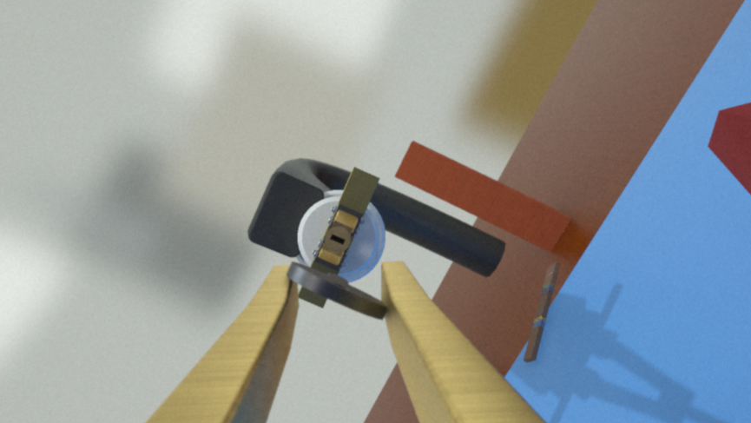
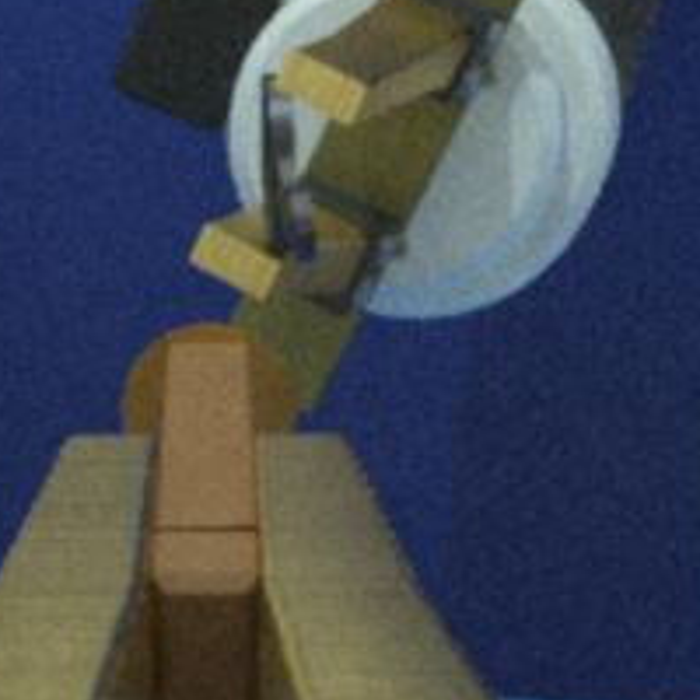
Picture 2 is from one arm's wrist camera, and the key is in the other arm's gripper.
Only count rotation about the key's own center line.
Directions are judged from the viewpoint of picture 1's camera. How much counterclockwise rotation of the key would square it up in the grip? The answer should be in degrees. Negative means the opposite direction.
26.5
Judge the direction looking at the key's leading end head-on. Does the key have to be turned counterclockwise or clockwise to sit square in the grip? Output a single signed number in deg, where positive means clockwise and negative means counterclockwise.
26.5
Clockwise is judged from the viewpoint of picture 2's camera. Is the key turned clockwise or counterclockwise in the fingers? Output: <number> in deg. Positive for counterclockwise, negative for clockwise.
26.5
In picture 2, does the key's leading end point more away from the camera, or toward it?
Toward
